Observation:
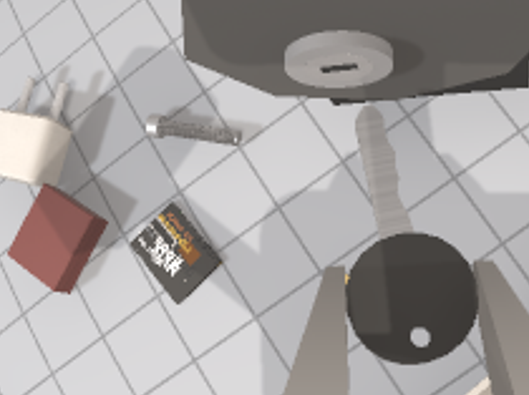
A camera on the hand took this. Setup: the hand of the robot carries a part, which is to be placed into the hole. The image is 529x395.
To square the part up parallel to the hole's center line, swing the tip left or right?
Right
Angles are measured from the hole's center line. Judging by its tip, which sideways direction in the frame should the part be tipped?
Right
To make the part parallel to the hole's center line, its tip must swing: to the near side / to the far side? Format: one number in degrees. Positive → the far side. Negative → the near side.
-3
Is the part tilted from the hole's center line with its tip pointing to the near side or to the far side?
Far side
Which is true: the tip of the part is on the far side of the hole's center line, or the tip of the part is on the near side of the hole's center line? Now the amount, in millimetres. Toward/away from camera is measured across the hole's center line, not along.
15.7 mm to the far side
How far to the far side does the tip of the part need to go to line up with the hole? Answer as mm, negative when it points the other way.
-15.7
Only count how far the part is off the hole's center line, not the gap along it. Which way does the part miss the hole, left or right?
right
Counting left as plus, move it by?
5.3 mm
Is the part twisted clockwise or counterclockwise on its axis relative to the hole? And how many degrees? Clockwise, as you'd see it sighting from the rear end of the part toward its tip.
Can't tell exactly from this view: probably between 20° clockwise and 16° counterclockwise. A closer look or another angle would help.
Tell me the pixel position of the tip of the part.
(367, 107)
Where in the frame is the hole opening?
(339, 68)
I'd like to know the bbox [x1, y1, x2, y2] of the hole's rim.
[319, 63, 359, 73]
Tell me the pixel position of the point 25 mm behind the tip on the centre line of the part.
(394, 222)
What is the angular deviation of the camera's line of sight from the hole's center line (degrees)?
67
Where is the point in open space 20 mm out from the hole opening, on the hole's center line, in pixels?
(342, 170)
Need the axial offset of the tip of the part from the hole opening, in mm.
2.6
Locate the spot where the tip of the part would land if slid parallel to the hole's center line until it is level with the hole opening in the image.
(367, 96)
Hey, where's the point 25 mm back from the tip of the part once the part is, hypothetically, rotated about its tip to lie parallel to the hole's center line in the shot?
(372, 226)
